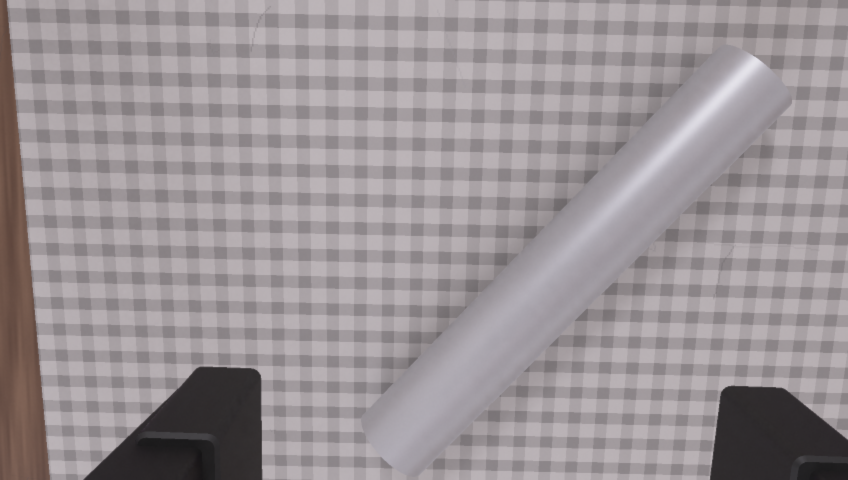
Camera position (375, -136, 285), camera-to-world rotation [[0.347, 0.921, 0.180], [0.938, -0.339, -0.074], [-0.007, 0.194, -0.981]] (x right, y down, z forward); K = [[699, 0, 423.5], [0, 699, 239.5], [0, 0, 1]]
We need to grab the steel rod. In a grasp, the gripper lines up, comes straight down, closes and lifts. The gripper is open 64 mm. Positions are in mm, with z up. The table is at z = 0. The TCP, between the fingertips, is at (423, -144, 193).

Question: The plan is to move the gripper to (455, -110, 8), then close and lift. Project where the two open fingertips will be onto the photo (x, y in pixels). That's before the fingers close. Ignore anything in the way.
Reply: (478, 262) and (636, 267)

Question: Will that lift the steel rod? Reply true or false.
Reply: false
